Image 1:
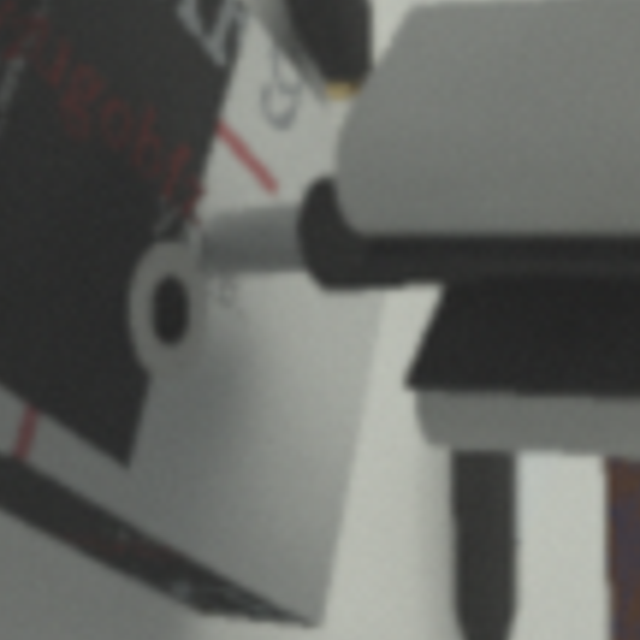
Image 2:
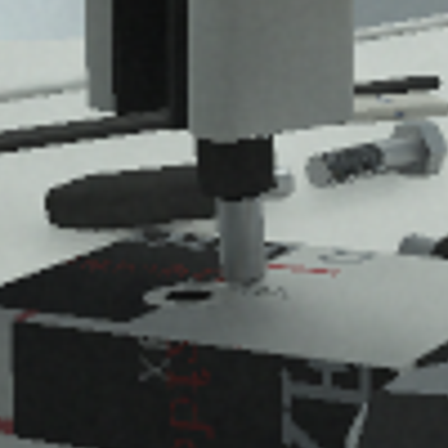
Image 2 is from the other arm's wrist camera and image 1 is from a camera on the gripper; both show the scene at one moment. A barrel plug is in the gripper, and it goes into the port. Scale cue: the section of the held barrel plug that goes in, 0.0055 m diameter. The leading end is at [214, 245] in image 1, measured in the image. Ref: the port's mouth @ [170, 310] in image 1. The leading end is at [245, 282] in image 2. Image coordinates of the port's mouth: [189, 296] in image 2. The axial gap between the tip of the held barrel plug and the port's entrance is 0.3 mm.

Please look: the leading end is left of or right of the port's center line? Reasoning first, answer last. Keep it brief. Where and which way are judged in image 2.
Leading end at [245, 282], port at [189, 296]
Gap along the axis ≈ 0.3 mm
Pushed straight in, it lands at [245, 284]
Its miss has a component of 56.2 px right
Scale that way ≈ 8.45 px/mm
Offset = 56.2 / 8.45 = 6.7 mm
Answer: right

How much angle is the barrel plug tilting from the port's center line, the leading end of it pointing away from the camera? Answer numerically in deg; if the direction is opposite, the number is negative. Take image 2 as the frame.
-3

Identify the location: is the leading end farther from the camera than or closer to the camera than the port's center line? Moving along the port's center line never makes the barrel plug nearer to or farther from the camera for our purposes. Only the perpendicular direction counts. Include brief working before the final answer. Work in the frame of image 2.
Image 2: leading end at [245, 282], port at [189, 296]
Image 1: leading end at [214, 245], port at [170, 310]
Let g be the gap along the axis, d the offset away from image 2's camera, and s the offset to the right in image 2
s ≈ 6.6 mm
In image 2 it looks 1.4 mm out along the axis: 0.97 g + 0.24 d = 1.4
In image 1 it looks -5.4 mm across the axis (down is positive): -0.99 d - 0.11 s = -5.4
Solving: g = 0.3 mm, d = 4.7 mm
Answer: farther

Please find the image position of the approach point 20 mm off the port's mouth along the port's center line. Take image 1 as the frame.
[400, 310]

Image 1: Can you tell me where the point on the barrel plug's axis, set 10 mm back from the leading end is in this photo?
[317, 235]

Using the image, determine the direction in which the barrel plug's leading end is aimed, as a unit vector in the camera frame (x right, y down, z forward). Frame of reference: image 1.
[-0.91, 0.08, 0.40]

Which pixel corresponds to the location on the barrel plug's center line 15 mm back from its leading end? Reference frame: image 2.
[235, 157]

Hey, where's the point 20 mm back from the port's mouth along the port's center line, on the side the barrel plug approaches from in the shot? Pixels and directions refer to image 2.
[183, 127]

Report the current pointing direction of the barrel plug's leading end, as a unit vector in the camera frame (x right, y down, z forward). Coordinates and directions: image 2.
[0.08, 1.00, 0.01]

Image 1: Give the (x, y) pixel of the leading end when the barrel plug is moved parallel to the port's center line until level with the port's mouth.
[211, 245]

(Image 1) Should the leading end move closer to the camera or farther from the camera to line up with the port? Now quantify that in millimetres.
closer, 6.3 mm

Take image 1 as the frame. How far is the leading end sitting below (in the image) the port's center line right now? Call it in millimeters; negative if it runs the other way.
-5.2
